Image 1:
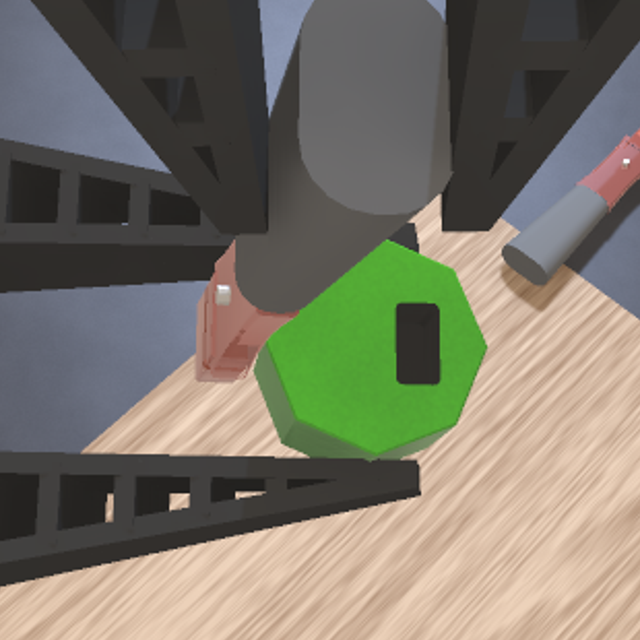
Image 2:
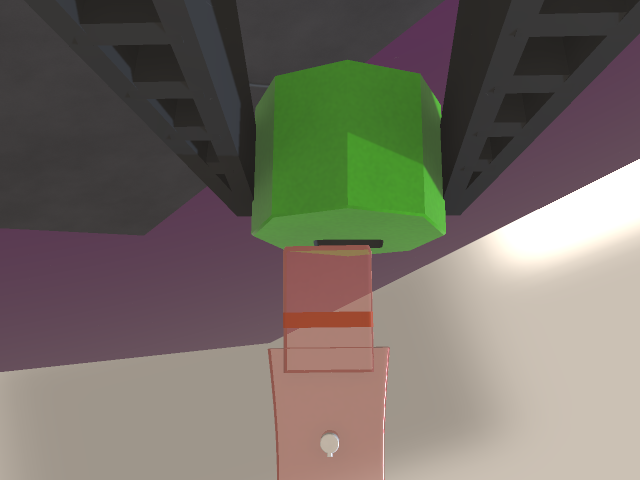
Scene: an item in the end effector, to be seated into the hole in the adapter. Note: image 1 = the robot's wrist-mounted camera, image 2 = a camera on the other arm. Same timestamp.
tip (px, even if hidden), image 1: (215, 342)
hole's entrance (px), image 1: (417, 343)
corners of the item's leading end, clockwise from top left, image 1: (197, 303), (235, 306), (233, 382), (195, 380)
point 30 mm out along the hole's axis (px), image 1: (460, 291)
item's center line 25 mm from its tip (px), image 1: (246, 296)
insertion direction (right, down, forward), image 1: [-0.08, 0.27, 0.96]
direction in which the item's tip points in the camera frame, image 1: [-0.19, 0.28, 0.94]
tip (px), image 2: (327, 248)
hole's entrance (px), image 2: (348, 244)
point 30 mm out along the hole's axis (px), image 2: (349, 416)
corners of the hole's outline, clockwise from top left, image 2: (312, 239), (383, 239), (382, 248), (314, 248)
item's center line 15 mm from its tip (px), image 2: (329, 362)
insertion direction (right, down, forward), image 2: [0.01, -0.97, 0.25]
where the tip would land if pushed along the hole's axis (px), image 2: (327, 192)
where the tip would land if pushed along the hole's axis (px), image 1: (213, 354)

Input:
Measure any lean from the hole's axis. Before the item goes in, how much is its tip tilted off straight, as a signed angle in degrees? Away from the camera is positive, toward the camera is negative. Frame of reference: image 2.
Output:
-6.4°

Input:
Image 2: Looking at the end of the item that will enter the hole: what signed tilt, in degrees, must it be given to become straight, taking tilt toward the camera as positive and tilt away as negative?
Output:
-6.4°

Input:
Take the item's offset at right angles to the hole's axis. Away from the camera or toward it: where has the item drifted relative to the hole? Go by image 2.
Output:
Toward it

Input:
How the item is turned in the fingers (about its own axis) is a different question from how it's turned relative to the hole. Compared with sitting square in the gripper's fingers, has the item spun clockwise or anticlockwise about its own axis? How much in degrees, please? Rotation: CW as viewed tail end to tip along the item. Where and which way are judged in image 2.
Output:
0.7° clockwise

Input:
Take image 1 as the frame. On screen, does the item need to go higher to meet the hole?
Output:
Yes
